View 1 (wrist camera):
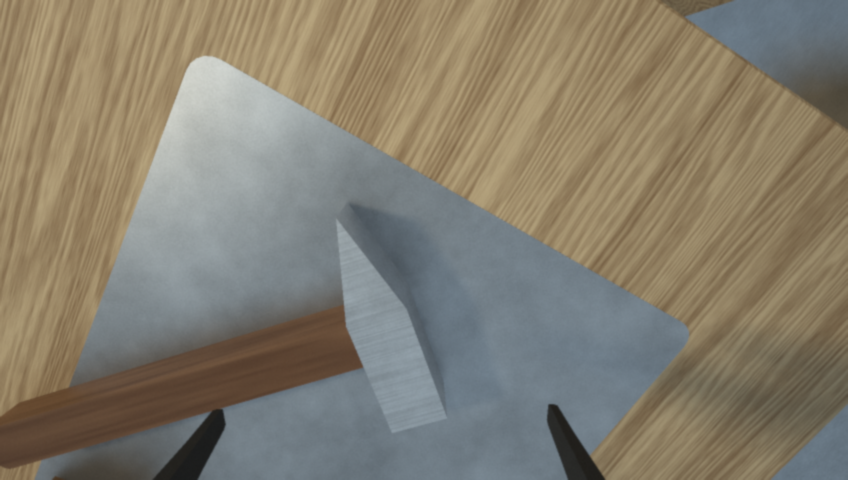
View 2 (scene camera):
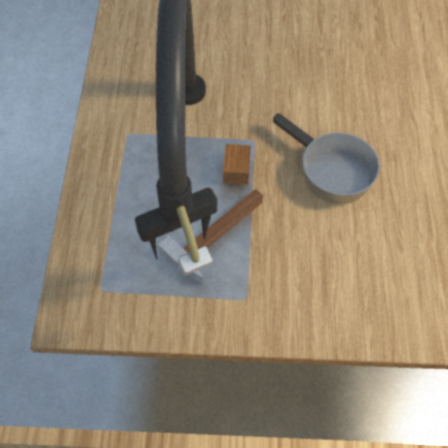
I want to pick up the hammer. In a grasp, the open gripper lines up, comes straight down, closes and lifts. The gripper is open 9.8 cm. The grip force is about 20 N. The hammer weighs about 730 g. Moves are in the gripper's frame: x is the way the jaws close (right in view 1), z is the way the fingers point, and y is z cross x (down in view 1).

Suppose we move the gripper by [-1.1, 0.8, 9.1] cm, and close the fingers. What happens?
It's held firmly, and lifts cleanly.
